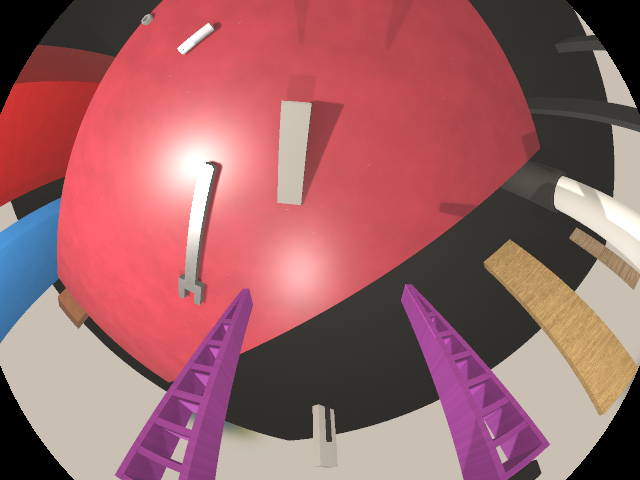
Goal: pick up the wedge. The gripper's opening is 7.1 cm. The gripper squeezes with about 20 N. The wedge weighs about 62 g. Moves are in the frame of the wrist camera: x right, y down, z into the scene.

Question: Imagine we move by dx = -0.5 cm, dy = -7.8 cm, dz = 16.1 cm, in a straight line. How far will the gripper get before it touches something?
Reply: About 17.0 cm

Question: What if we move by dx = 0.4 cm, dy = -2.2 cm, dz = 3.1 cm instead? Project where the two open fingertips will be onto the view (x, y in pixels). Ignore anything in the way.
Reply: (273, 247) and (391, 244)

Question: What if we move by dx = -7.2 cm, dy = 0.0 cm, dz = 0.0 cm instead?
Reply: (141, 284) and (249, 293)
